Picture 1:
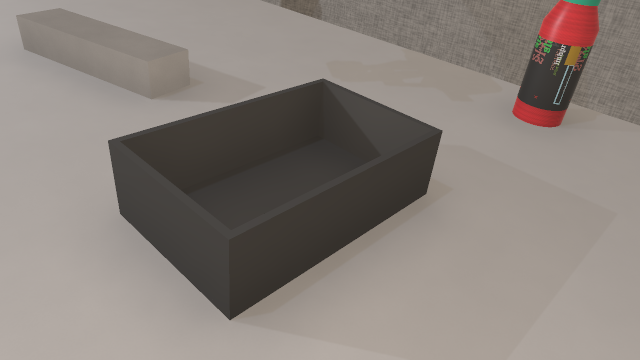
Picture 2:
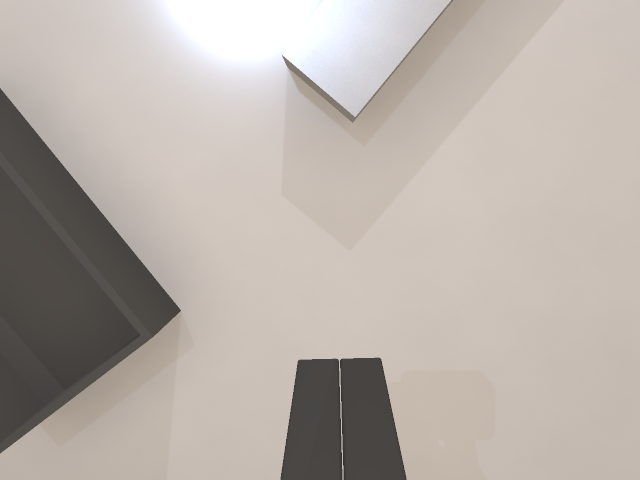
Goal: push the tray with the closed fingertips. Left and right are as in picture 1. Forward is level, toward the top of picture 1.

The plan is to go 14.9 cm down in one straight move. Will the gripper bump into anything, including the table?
No.
